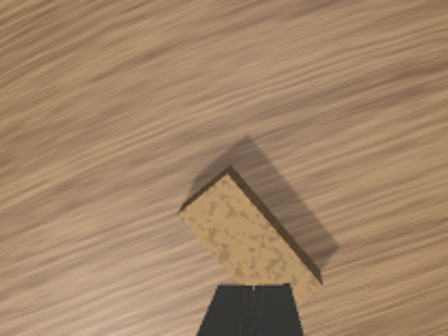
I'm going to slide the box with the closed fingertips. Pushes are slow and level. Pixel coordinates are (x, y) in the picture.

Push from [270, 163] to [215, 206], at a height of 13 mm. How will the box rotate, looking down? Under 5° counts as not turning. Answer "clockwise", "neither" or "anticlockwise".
anticlockwise
